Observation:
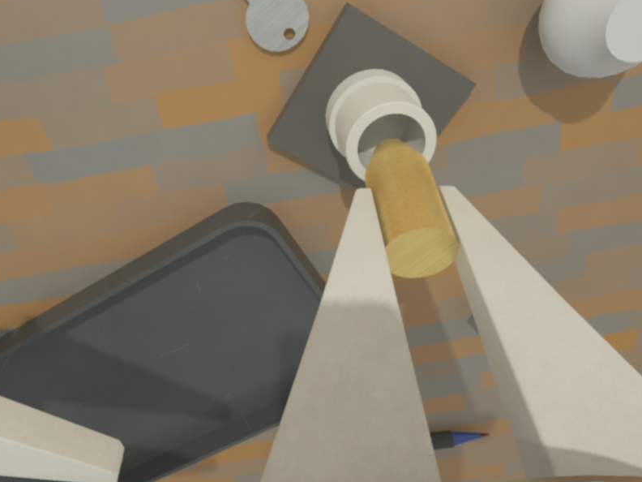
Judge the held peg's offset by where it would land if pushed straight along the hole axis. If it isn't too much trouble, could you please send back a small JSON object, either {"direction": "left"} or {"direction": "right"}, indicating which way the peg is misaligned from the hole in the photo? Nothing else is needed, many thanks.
{"direction": "left"}
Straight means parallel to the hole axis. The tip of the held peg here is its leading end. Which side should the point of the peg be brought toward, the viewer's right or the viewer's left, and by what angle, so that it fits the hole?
The viewer's left, 3°
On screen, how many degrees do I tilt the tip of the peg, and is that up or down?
14°, down
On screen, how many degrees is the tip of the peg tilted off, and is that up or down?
14°, up
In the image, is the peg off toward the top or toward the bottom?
Bottom
